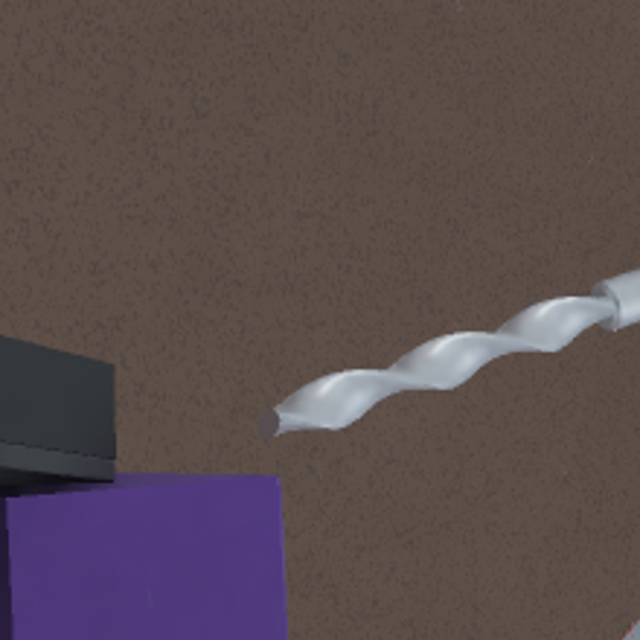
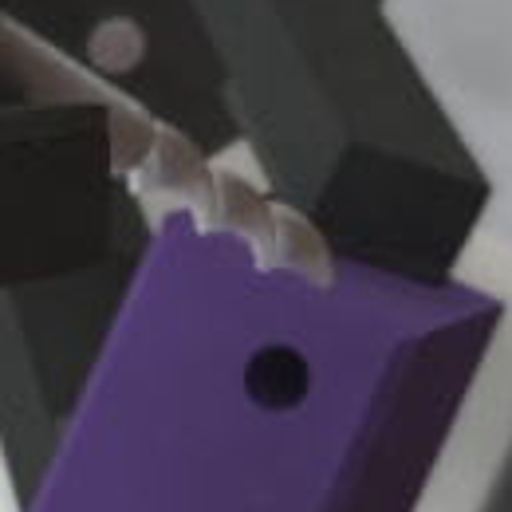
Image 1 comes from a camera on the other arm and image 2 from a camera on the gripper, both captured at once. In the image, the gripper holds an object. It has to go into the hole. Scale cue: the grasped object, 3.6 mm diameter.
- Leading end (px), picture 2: (311, 262)
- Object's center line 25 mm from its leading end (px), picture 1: (573, 317)
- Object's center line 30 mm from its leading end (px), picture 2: (100, 127)
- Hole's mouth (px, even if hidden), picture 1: (191, 561)
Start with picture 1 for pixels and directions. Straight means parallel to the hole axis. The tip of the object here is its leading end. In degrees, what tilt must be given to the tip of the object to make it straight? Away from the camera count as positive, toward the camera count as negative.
-9.2°
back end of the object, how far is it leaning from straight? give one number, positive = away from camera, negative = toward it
-9.2°
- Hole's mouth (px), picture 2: (276, 378)
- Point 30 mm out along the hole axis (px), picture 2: (70, 449)
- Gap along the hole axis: 0.71 cm
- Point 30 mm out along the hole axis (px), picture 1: (545, 522)
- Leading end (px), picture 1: (268, 424)
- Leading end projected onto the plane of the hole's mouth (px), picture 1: (176, 430)
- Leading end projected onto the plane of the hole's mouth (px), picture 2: (351, 252)
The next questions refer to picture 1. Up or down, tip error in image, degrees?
Down 13.8°
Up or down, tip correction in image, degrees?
Up 13.8°
